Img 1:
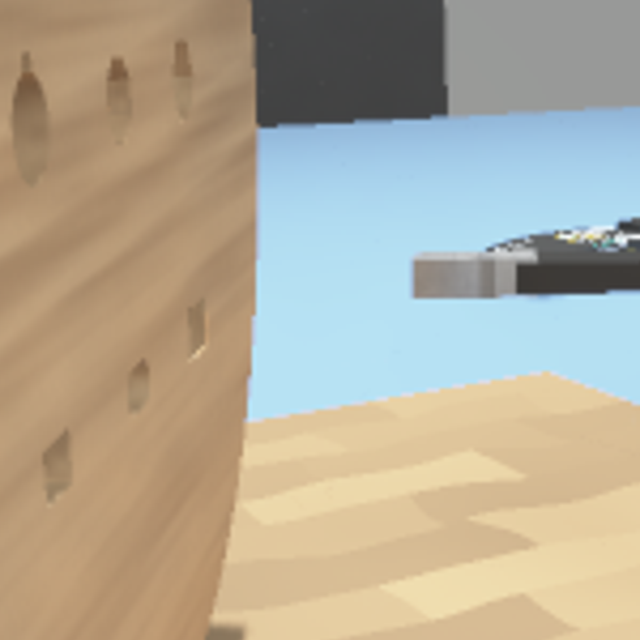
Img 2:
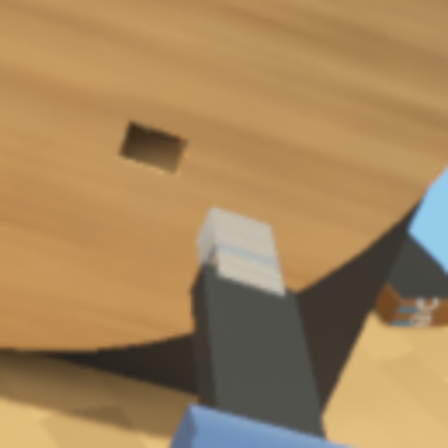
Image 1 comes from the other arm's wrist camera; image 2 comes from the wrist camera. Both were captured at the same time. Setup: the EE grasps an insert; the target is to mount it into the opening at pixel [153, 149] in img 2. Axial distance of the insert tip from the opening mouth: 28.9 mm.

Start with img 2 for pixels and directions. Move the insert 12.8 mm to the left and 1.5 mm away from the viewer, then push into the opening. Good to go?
Not yet. Swing the insert's back end 4° to the left, pivoting on its leading end. Roll it 3° anticlockwise, as seen from its back end. Then make that move, and guide it straight in.
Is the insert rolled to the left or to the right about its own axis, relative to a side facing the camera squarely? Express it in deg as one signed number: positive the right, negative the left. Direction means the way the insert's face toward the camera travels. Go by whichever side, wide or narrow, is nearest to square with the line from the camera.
30
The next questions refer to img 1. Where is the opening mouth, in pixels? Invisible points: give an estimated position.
(198, 328)
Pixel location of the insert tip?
(412, 275)
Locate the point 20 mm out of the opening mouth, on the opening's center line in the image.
(340, 327)
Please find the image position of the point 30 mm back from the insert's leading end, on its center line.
(628, 271)
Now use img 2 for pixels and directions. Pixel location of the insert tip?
(233, 231)
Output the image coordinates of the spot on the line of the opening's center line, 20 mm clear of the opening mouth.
(144, 205)
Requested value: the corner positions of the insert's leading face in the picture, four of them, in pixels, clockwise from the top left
(212, 207), (267, 224), (253, 255), (198, 237)
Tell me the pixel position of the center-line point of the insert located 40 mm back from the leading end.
(263, 427)
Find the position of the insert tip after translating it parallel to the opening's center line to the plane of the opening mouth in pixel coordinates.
(232, 146)
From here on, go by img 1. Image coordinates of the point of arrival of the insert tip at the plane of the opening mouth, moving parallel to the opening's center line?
(214, 278)
